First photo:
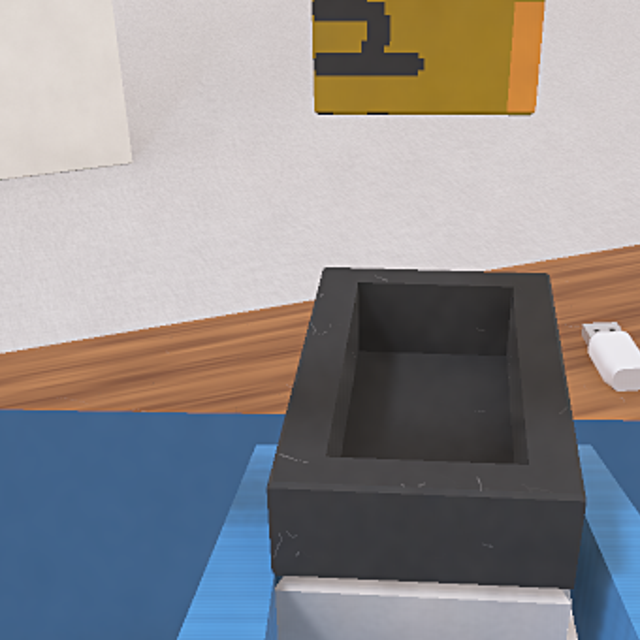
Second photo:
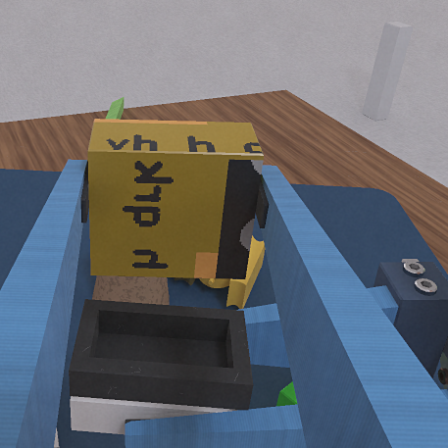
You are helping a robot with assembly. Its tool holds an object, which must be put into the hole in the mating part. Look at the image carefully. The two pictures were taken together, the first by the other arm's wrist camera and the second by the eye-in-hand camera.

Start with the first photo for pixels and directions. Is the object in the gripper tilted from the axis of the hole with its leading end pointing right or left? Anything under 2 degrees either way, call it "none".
none
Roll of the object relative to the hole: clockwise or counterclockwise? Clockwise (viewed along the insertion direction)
counterclockwise
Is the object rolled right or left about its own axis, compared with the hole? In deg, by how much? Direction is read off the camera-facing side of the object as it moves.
3 degrees right
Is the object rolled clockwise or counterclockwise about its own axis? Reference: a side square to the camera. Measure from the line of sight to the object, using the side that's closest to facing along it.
counterclockwise
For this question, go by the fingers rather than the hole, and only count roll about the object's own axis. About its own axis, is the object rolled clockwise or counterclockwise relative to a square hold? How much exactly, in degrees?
0 degrees
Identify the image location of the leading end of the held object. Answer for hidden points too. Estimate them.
[417, 58]
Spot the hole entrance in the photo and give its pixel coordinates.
[431, 360]
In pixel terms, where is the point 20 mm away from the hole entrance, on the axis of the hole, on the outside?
[440, 150]
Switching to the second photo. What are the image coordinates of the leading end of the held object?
[167, 257]
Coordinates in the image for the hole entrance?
[162, 337]
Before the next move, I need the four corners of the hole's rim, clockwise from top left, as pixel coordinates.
[98, 309], [229, 319], [233, 368], [89, 357]
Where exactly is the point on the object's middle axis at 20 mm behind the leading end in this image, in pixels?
[171, 181]
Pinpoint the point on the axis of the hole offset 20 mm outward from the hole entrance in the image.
[166, 276]
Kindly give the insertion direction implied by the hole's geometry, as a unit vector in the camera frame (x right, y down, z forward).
[-0.03, 0.87, 0.50]
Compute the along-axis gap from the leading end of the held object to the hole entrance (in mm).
27
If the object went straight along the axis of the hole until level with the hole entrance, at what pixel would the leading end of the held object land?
[161, 343]
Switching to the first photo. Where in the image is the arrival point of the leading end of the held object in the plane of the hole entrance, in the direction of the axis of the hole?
[409, 358]
